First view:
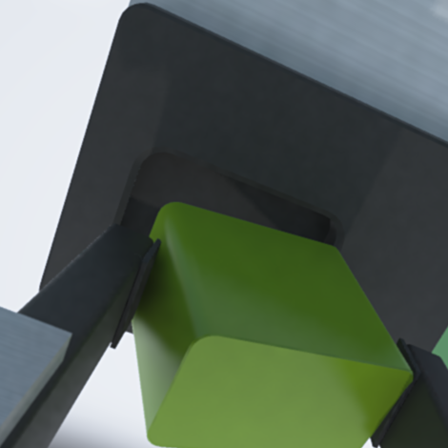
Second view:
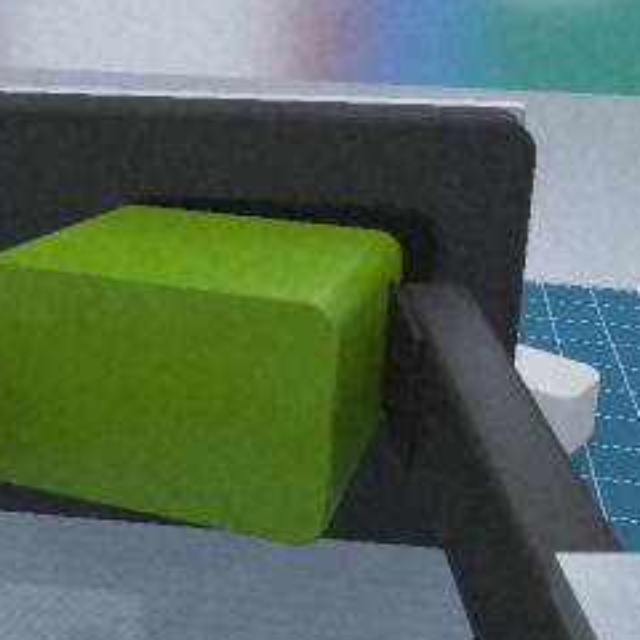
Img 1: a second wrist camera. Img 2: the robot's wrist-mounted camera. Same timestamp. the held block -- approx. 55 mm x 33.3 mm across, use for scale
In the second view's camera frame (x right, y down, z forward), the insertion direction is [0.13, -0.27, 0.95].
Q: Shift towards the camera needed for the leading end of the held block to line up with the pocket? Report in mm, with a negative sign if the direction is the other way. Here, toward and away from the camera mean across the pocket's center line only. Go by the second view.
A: -2.7
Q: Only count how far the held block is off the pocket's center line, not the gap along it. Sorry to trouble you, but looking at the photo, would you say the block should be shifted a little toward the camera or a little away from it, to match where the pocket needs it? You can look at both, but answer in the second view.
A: away
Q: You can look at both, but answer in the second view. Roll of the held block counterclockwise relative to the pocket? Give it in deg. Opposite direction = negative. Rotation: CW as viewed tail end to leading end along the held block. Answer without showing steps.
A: 0.0
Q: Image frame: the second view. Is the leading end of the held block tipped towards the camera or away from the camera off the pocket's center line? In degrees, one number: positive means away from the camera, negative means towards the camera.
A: 5.6
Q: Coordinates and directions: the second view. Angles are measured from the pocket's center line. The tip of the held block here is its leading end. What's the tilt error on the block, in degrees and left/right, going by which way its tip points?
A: 14.1° right
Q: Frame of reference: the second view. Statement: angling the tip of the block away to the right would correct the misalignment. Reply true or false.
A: false
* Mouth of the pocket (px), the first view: [225, 247]
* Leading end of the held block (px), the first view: [236, 273]
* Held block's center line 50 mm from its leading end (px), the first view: [284, 404]
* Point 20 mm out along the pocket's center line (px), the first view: [227, 276]
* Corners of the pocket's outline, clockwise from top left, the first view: [147, 145], [346, 225], [291, 332], [104, 269]
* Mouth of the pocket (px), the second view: [273, 306]
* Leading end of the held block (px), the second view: [247, 305]
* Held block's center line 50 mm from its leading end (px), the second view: [138, 394]
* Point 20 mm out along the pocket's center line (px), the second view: [267, 351]
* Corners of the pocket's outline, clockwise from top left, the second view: [118, 204], [440, 218], [425, 407], [120, 386]
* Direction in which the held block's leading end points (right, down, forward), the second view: [0.36, -0.14, 0.92]
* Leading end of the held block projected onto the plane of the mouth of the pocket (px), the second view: [250, 289]
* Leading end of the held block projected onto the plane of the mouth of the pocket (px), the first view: [235, 262]
